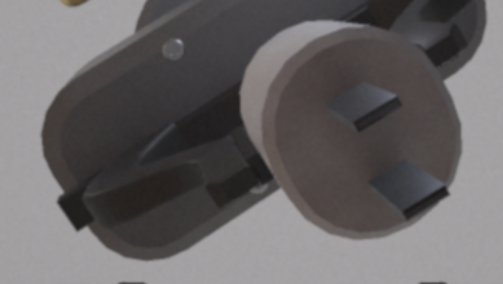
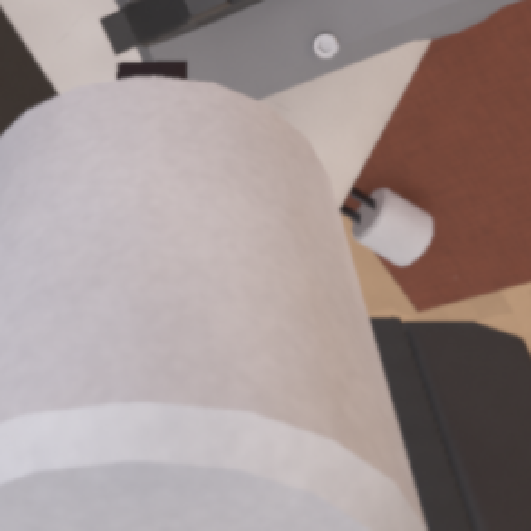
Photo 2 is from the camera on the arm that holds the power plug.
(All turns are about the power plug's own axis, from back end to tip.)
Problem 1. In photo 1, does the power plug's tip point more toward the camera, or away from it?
Toward
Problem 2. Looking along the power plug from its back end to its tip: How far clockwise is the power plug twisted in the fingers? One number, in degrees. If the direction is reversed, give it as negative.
-2
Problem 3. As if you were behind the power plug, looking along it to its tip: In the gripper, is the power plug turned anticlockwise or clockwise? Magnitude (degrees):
2 degrees anticlockwise
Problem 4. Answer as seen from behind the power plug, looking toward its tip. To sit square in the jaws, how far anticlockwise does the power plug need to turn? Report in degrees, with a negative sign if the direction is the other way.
-2
